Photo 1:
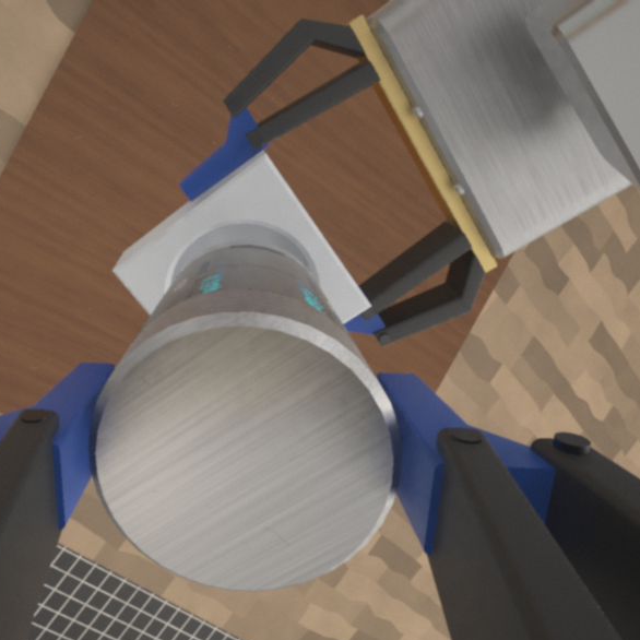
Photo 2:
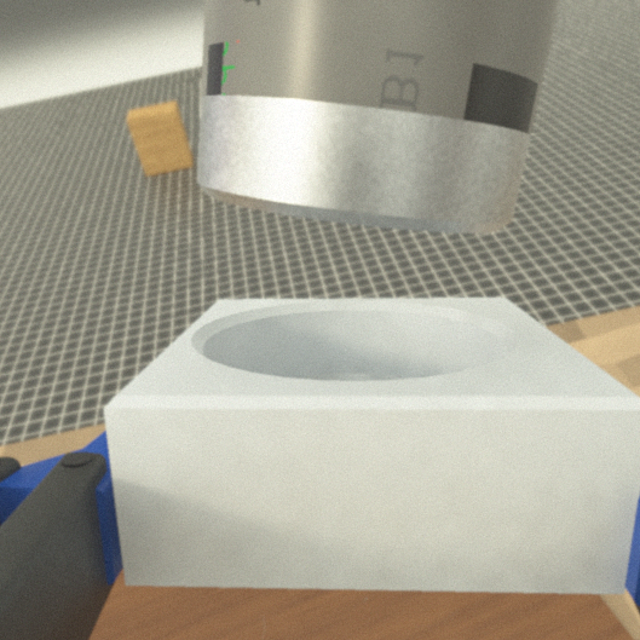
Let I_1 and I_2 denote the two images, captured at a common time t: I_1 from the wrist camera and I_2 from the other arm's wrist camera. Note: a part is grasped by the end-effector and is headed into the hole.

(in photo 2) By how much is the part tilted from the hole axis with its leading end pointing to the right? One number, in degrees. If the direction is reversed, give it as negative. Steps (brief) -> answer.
Leading end at [352, 209]
30 mm back along its center line: [375, 31]
If it were straight, that would be at [353, 31]
The difference has a component of 22.4 px to the right
At about 5.8 px/mm, that's 22.4 / 5.8 = 3.9 mm
Its tail end leans asin(3.9 / 30) = 7° that way, so its leading end points to the left
So: -7
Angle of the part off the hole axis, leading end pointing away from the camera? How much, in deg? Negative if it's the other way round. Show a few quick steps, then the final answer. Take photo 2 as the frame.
If it were straight, the part would be seen about 87° from end-on
It's seen about 85° from end-on
Its tail end leans 87 - 85 = 2° nearer to the camera, so its leading end points further from the camera
So: 2
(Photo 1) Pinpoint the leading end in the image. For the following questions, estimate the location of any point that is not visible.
[243, 318]
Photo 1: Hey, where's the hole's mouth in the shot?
[241, 296]
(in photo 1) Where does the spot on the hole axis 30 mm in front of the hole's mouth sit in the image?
[244, 325]
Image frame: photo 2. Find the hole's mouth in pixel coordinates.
[352, 330]
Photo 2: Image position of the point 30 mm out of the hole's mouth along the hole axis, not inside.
[352, 173]
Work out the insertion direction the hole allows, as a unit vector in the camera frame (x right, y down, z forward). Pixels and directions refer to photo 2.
[0.02, 0.96, 0.29]
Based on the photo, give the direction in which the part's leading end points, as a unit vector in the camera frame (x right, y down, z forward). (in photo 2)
[-0.11, 0.94, 0.33]
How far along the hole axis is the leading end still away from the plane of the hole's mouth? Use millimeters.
23.6 mm
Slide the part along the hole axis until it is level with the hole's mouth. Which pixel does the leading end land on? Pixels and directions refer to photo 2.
[352, 330]
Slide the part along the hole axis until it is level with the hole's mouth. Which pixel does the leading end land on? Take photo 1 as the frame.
[241, 296]
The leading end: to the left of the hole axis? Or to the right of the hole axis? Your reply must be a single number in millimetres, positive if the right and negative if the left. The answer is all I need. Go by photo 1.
0.0
